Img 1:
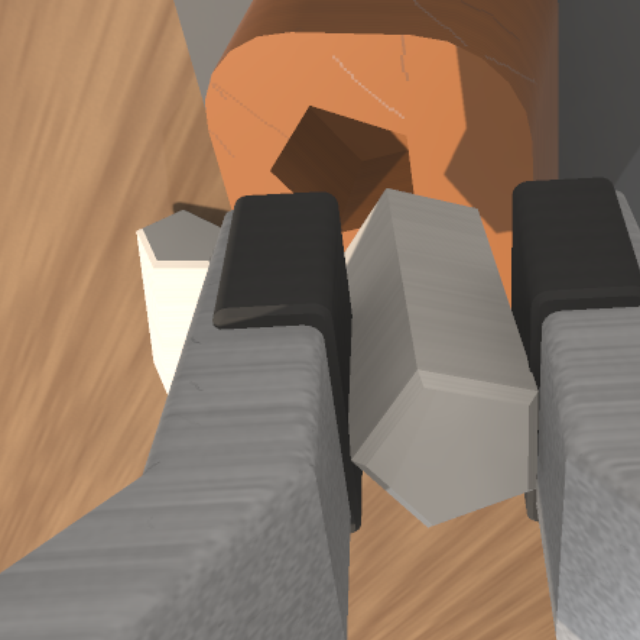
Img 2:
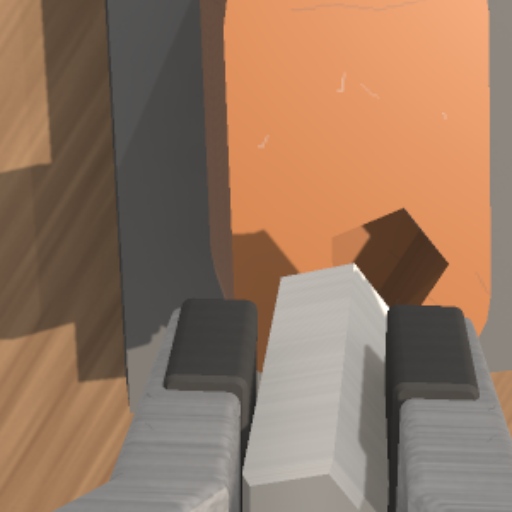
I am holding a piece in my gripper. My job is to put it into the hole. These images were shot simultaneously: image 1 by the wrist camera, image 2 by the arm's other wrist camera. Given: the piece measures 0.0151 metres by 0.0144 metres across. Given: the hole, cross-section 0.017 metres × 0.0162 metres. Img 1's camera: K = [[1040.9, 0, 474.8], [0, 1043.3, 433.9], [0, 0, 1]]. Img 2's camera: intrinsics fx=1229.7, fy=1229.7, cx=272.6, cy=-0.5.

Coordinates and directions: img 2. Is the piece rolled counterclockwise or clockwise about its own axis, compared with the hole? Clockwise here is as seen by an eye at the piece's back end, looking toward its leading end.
clockwise
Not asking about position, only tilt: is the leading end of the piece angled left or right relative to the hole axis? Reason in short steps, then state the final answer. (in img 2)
Leading end at (332, 308)
30 mm back along its center line: (310, 488)
If it were straight, that would be at (397, 425)
The difference has a component of 82.3 px left
At about 9.69 px/mm, that's 82.3 / 9.69 = 8.5 mm
Its back end leans asin(8.5 / 30) = 16° that way, so its leading end points right
Answer: right
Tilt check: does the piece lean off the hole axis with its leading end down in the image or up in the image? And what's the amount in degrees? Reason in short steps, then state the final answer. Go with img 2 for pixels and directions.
Leading end at (332, 308)
30 mm back along its center line: (310, 488)
If it were straight, that would be at (397, 425)
The difference has a component of 66.8 px down in the image
At about 9.26 px/mm, that's 66.8 / 9.26 = 7.2 mm
Its back end leans asin(7.2 / 30) = 14° that way, so its leading end points up in the image
Answer: up, 14 deg
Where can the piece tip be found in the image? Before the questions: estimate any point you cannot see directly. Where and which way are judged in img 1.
(415, 252)
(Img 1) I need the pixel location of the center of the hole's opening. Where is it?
(347, 174)
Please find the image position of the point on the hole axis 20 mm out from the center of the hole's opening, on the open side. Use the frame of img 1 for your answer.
(301, 298)
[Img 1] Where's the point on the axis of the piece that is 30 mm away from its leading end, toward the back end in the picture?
(449, 421)
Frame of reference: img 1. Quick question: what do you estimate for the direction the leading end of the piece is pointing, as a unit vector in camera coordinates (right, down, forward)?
[-0.14, -0.59, 0.80]
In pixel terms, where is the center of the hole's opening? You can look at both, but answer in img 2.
(385, 270)
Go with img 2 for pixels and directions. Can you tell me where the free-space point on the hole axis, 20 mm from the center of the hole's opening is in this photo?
(428, 330)
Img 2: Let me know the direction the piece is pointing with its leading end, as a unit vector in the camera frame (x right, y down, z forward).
[0.12, -0.38, 0.92]
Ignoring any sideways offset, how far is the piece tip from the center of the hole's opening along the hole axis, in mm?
11.9 mm
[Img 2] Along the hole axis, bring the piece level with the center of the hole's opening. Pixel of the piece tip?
(313, 274)
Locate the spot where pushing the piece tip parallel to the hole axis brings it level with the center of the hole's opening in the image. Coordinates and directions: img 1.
(435, 181)
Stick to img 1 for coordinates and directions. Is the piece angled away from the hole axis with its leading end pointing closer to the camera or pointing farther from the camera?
farther
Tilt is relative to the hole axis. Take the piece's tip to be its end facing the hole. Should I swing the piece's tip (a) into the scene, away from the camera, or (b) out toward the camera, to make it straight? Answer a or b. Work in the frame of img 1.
b
